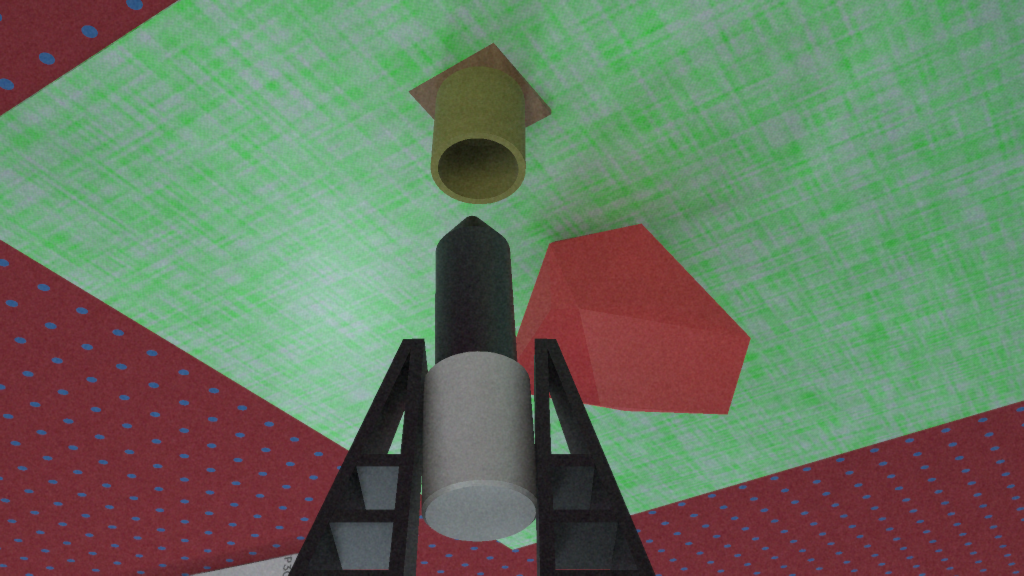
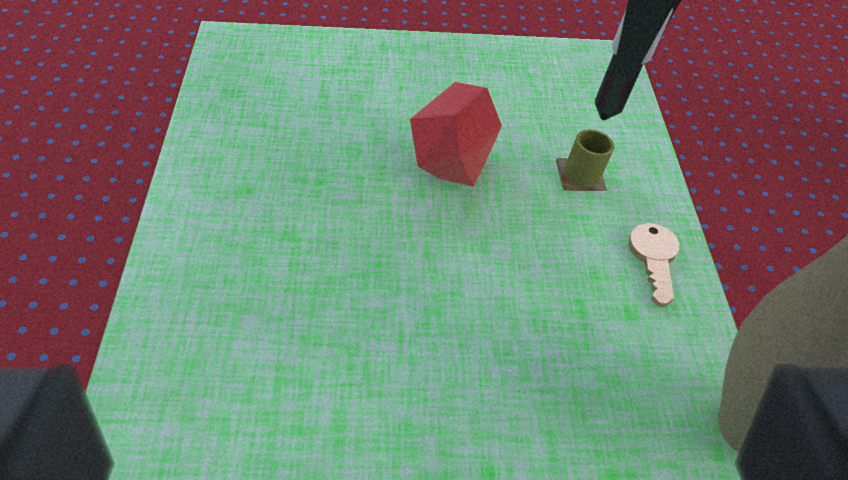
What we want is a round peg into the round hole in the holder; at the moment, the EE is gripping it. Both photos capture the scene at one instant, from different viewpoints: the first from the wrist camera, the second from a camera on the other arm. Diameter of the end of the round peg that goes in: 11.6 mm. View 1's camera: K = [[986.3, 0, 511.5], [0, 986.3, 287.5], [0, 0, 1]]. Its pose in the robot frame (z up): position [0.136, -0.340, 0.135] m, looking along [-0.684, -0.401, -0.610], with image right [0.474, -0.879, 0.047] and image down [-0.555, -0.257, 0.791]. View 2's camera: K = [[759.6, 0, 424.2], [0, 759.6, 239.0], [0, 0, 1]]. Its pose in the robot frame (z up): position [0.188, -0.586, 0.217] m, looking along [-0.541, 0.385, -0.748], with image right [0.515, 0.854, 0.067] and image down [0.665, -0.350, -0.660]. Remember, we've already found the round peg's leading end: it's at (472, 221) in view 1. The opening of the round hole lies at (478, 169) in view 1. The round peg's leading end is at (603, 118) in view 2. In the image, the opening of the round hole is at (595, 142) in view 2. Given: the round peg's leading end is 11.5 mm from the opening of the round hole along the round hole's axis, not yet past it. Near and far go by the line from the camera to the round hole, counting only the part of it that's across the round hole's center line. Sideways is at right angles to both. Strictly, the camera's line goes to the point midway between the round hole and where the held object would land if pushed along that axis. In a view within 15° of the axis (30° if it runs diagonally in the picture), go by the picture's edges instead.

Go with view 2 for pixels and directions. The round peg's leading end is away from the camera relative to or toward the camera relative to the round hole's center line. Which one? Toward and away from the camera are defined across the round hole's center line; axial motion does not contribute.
Away
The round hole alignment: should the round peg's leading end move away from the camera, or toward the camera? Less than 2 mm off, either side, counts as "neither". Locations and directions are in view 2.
neither
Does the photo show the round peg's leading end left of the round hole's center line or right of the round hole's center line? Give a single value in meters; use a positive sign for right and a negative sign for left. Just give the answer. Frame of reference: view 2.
-0.0008
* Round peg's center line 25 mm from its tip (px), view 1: (475, 343)
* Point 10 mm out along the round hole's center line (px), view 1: (476, 211)
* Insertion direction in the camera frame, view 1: [0.00, -0.75, 0.66]
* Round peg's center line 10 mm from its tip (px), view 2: (611, 98)
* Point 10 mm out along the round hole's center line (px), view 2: (603, 123)
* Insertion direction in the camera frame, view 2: [-0.15, 0.66, 0.74]
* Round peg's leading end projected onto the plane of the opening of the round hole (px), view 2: (594, 140)
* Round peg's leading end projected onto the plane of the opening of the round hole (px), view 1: (473, 173)
